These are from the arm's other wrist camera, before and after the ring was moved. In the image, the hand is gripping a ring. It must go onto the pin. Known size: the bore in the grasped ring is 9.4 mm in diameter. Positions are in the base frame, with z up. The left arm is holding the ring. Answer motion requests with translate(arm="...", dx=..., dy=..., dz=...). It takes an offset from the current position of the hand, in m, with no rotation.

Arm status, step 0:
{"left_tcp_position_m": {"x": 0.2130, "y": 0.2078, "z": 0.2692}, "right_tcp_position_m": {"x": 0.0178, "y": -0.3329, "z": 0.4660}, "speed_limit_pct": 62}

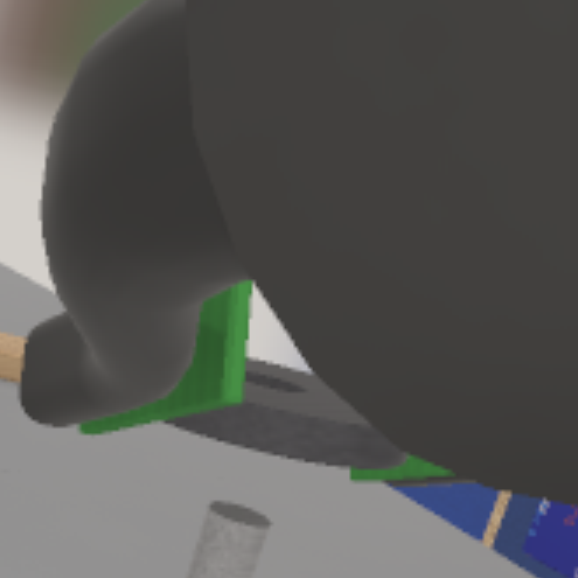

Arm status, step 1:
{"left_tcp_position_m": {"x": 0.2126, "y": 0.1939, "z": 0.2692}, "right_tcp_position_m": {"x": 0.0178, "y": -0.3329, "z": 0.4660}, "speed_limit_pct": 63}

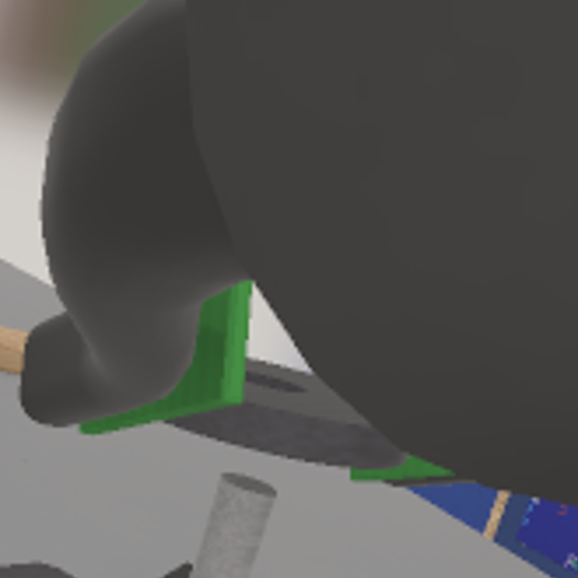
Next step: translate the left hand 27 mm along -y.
translate(arm="left", dx=0.0000, dy=-0.0270, dz=0.0000)
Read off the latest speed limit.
63%
